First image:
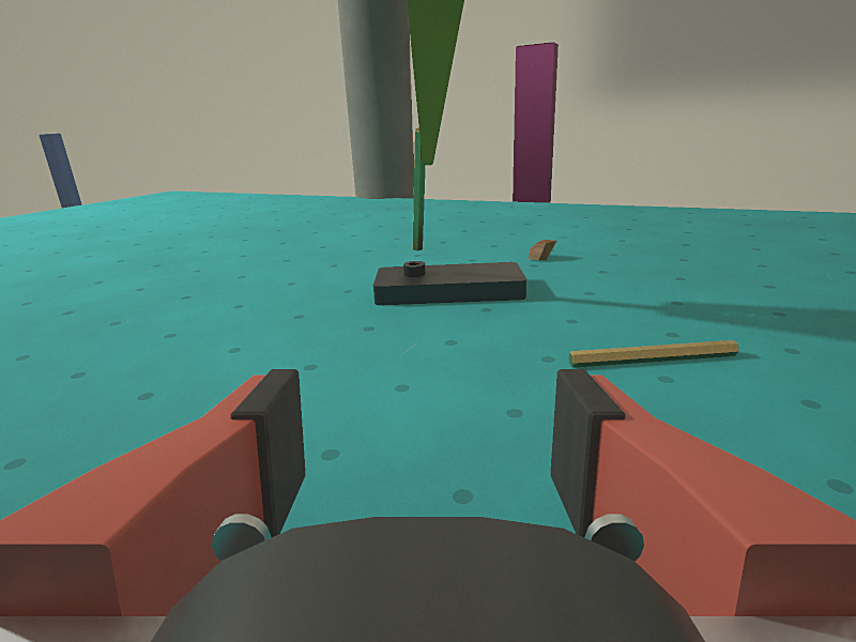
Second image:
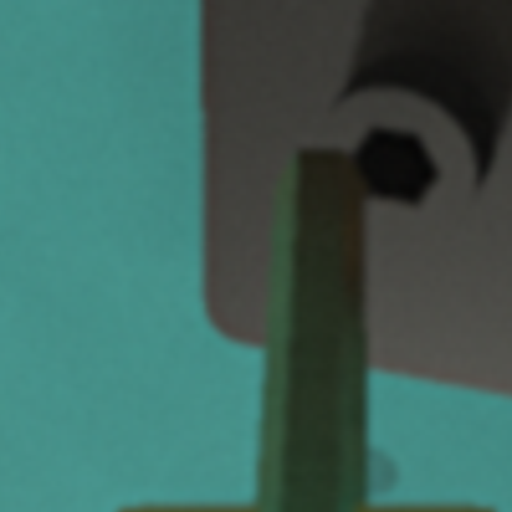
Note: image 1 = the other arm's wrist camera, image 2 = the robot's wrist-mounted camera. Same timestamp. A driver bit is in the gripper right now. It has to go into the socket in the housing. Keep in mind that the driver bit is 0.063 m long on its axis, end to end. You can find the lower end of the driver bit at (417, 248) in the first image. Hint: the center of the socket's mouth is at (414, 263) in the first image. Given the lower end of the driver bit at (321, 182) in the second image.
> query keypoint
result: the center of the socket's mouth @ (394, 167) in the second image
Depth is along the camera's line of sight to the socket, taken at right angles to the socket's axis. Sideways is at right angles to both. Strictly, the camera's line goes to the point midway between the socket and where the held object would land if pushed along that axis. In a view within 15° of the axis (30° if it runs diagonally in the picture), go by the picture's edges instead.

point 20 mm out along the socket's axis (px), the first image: (412, 226)
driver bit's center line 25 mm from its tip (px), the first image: (418, 205)
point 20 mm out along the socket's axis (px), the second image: (305, 310)
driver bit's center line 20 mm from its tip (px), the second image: (316, 321)
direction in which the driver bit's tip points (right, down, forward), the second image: [0.00, -0.57, 0.82]
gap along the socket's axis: 0.75 cm
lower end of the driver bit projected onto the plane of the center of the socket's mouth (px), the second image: (353, 132)
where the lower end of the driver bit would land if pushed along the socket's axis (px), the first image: (418, 262)
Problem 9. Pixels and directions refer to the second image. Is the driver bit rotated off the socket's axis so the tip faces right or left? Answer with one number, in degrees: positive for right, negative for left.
-13
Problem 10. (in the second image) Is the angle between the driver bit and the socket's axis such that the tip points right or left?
left
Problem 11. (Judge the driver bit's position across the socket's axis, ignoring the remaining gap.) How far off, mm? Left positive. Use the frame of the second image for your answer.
3.7 mm
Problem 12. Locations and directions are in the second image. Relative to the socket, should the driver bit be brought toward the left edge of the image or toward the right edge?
It should be brought toward the right edge.
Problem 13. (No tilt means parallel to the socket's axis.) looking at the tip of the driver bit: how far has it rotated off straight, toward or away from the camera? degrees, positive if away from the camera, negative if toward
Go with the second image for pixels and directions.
+12°
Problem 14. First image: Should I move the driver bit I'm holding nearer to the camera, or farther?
I should move it nearer.
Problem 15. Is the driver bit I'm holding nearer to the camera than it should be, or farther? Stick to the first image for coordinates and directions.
It's farther than it should be.
